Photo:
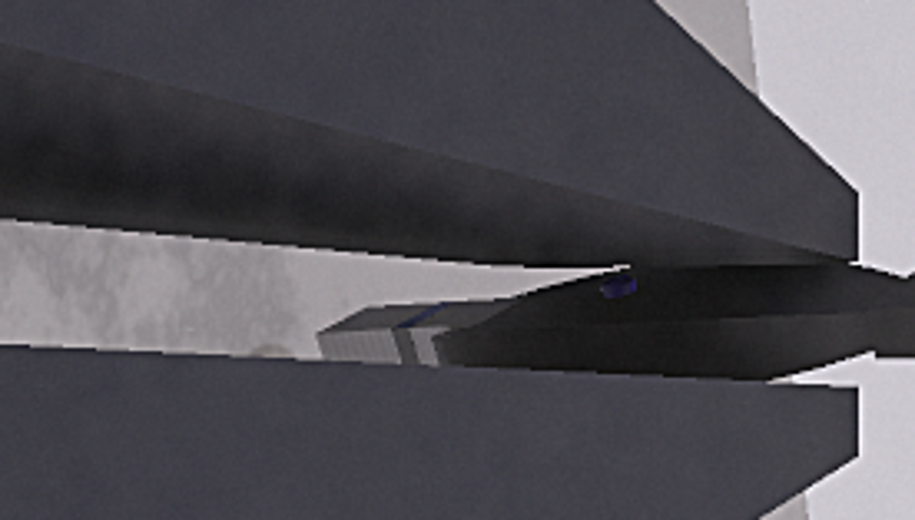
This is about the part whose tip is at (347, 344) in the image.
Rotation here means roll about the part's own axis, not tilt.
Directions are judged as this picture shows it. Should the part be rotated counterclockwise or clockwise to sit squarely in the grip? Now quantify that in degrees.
clockwise, 22°

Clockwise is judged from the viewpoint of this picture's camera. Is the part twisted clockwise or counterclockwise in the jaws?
counterclockwise

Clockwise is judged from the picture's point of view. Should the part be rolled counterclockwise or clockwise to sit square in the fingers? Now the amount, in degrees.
clockwise, 22°

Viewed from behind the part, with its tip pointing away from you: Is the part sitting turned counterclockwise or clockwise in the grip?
counterclockwise

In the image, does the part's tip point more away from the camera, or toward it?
away
